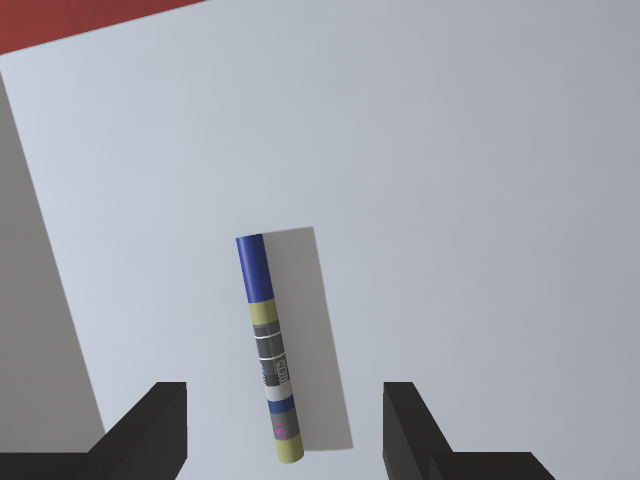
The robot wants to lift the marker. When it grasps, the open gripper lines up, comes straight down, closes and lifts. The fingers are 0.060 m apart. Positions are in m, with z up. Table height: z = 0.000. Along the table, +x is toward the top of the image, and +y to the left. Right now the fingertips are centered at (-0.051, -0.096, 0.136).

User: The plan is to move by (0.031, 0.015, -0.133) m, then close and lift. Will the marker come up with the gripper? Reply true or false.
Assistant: true
